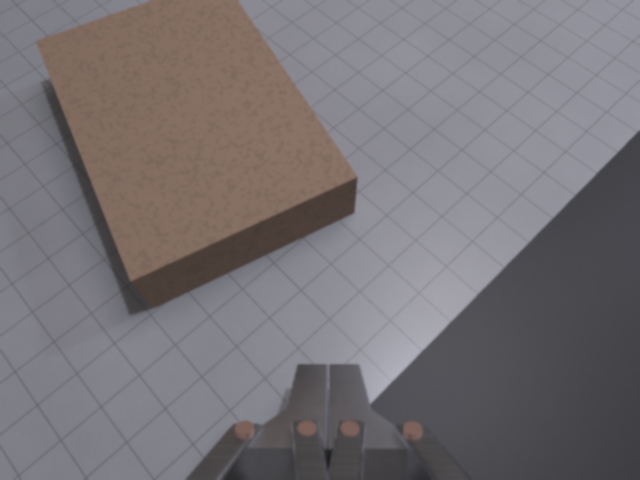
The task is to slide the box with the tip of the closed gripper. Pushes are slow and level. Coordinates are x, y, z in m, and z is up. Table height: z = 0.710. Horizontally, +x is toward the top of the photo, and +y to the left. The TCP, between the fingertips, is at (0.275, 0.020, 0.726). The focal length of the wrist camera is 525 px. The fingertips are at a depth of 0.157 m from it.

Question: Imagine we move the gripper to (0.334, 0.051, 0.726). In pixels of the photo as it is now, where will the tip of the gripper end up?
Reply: (237, 209)

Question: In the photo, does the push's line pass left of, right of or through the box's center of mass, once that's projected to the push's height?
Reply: Through it

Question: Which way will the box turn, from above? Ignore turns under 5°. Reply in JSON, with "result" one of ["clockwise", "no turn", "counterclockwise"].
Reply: {"result": "no turn"}

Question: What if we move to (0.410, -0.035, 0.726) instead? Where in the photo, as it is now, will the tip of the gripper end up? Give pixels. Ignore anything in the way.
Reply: (457, 49)

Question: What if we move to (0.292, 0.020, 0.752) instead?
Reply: (327, 292)

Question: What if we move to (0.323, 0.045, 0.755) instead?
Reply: (241, 192)
